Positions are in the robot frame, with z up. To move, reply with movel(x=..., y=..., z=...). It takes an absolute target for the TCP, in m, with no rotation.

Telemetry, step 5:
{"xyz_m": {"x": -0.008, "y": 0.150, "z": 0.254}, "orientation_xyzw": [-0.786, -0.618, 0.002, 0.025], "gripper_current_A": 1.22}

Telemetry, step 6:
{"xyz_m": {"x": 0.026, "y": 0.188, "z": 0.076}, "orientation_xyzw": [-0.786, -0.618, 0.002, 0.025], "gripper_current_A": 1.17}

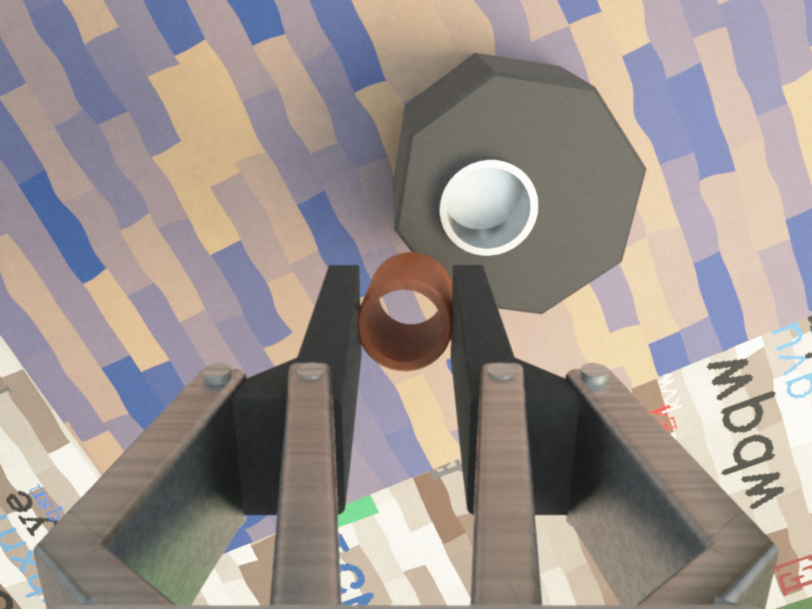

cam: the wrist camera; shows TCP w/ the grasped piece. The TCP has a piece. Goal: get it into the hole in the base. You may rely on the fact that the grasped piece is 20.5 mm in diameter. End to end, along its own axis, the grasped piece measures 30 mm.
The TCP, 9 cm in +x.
movel(x=0.116, y=0.188, z=0.076)
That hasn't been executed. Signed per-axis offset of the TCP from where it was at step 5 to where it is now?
{"x": 0.034, "y": 0.038, "z": -0.178}
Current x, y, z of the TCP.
{"x": 0.026, "y": 0.188, "z": 0.076}
